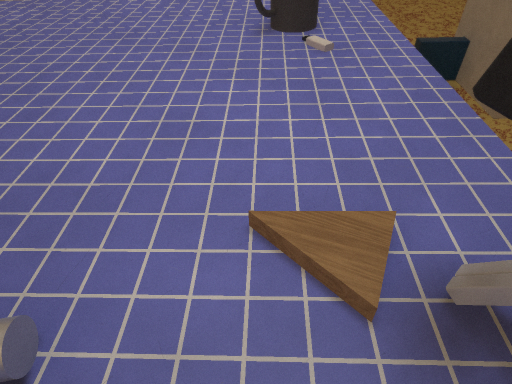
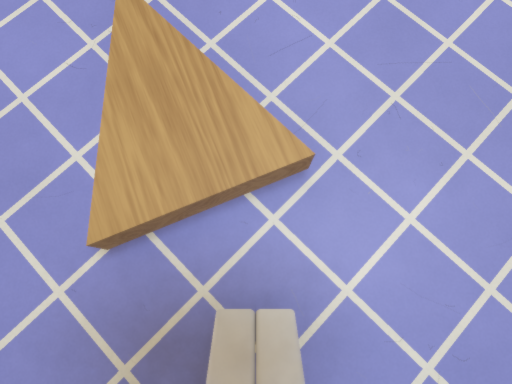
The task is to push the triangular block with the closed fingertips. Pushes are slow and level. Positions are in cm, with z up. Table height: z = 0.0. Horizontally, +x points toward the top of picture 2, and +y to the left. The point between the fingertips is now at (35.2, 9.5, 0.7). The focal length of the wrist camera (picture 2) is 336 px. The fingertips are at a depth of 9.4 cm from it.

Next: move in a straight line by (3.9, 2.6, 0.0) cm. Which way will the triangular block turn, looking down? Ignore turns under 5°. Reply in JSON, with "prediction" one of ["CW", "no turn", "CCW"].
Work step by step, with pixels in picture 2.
The push goes from (255, 323) to (170, 187).
In picture 2, it goes mostly up.
The center of mass is at (177, 125).
The push's line passes left of the center of mass.
Pushing up, left of the center of mass, turns it clockwise.
Answer: {"prediction": "CW"}

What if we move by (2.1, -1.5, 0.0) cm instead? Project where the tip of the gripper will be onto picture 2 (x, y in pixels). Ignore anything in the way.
(305, 247)
